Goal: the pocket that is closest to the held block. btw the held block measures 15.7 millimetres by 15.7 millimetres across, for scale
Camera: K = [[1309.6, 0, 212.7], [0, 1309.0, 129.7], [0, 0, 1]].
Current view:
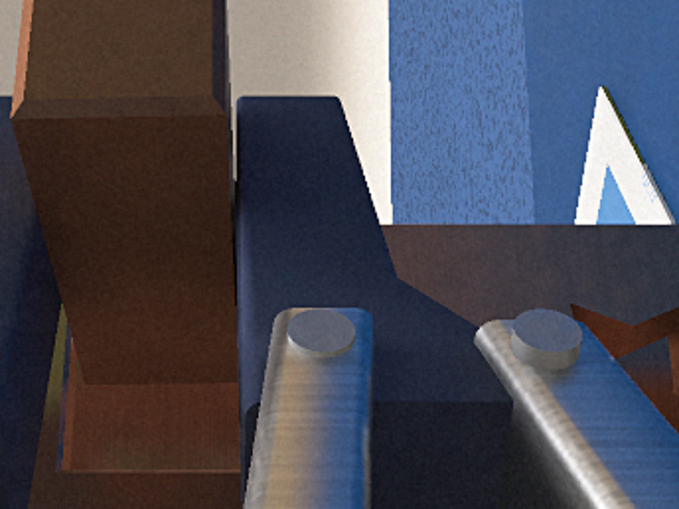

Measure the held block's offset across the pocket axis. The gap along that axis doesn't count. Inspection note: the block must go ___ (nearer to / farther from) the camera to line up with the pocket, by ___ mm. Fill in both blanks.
Nearer to, 4 mm
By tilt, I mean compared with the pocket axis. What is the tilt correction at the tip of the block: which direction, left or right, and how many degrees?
Left, 2°
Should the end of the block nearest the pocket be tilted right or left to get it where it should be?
left
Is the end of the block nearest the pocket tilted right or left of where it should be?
right
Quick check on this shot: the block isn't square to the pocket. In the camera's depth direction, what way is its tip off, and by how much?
Away from the camera, 2°
